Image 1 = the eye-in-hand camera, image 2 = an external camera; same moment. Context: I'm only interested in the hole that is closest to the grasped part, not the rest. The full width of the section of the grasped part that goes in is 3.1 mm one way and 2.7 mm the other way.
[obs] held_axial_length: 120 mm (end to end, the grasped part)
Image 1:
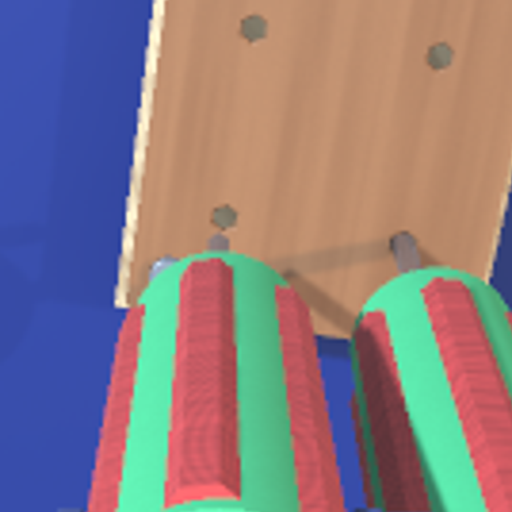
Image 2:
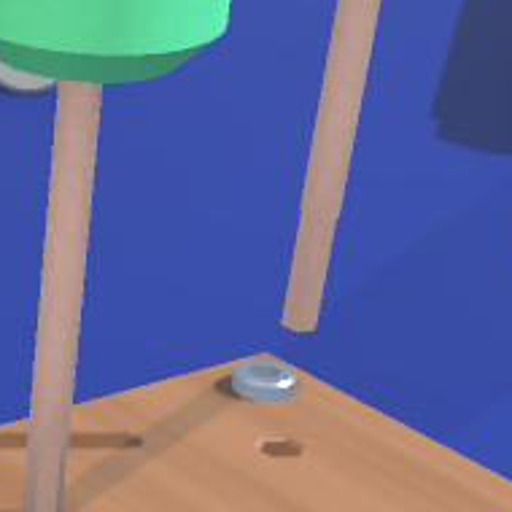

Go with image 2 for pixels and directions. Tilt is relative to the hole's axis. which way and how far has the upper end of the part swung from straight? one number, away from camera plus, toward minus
-2°

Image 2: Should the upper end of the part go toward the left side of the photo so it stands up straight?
Yes

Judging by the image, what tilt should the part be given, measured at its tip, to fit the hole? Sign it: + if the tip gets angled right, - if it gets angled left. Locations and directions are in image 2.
3°

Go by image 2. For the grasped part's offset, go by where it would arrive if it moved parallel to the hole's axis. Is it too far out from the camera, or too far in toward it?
Too far out from the camera, 1 mm.

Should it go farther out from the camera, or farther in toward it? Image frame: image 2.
Farther in toward the camera, 1 mm.

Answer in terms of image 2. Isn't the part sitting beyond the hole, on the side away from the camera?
Yes
